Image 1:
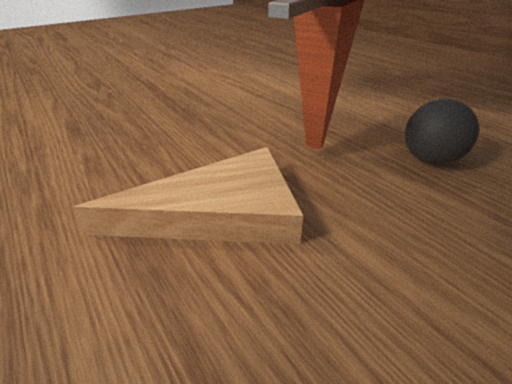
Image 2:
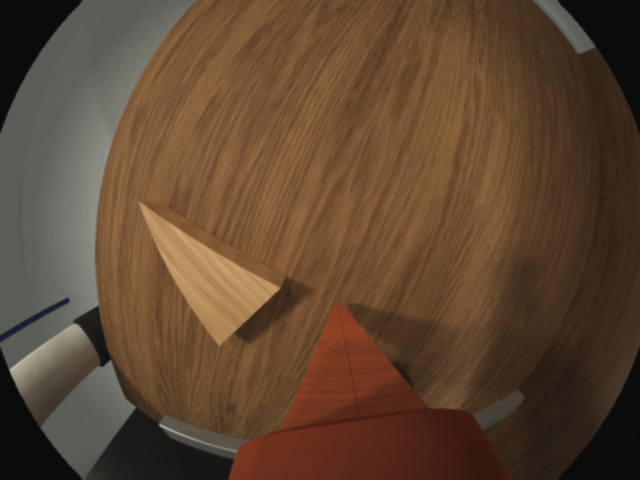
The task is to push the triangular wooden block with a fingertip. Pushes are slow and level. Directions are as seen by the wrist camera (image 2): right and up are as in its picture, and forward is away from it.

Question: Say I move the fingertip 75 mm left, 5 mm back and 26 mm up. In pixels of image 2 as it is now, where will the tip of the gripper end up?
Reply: (226, 271)

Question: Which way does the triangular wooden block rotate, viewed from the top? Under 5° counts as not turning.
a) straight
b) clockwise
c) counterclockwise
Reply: c

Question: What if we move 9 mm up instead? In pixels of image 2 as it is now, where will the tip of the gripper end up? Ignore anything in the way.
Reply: (337, 298)
